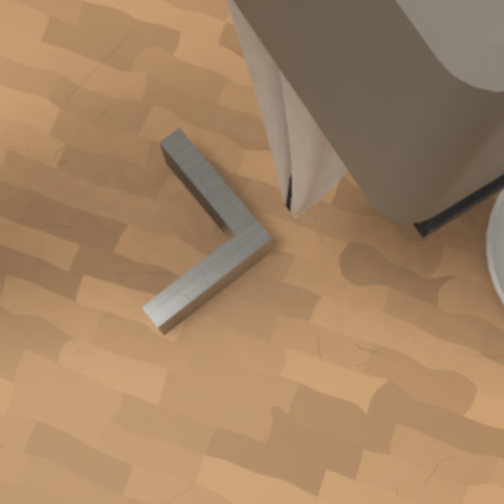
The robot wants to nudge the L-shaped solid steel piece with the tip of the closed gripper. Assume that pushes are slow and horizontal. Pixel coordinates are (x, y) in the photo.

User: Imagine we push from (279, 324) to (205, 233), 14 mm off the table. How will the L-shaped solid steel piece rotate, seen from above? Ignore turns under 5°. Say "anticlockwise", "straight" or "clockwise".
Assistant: straight
